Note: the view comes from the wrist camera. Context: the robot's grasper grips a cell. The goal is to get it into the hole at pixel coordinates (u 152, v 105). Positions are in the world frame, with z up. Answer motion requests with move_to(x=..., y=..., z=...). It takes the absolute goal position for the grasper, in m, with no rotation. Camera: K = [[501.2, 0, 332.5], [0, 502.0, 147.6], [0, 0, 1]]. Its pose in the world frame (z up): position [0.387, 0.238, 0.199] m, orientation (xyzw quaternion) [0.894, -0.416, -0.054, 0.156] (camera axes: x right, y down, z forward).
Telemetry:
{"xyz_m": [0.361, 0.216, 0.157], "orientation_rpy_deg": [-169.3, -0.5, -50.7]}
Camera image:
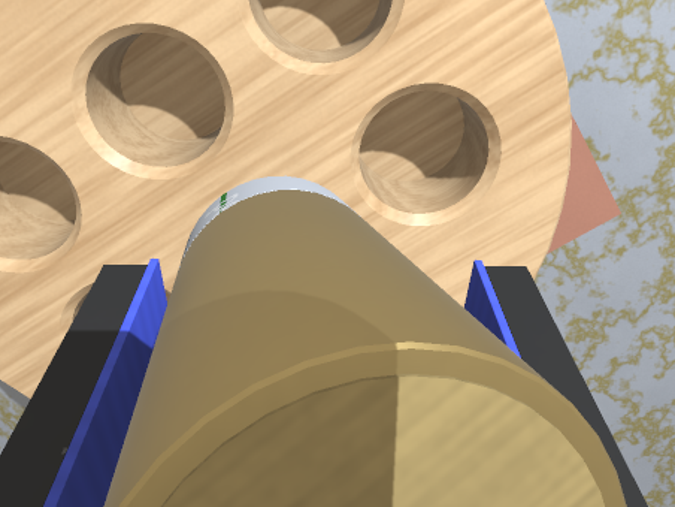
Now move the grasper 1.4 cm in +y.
move_to(x=0.361, y=0.230, z=0.157)
